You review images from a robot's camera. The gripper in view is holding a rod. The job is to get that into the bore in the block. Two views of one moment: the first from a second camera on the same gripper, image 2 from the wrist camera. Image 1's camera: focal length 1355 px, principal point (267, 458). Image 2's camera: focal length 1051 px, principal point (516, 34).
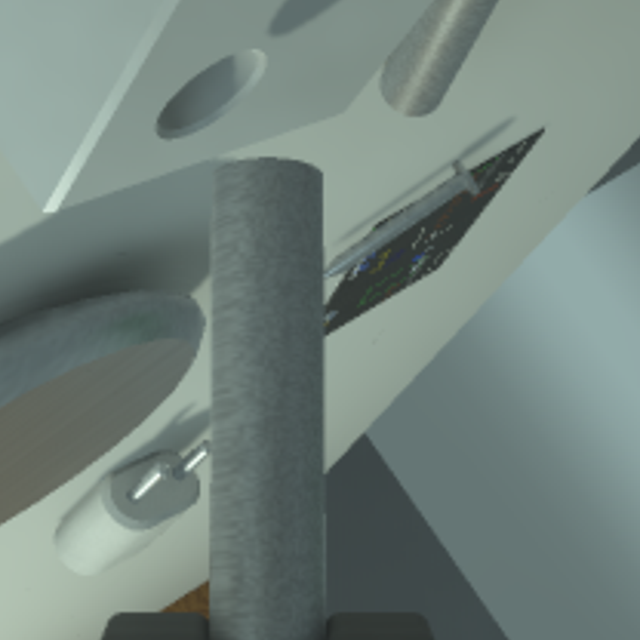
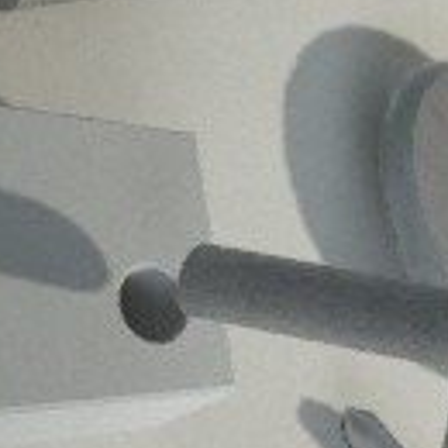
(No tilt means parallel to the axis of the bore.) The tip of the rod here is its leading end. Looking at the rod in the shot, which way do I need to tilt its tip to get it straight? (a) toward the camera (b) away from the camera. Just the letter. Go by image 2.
b
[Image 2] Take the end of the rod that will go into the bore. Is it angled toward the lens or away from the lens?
Toward the lens
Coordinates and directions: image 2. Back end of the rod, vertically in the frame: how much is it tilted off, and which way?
33°, down
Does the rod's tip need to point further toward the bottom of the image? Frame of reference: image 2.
Yes
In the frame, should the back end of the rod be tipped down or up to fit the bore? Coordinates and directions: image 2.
up
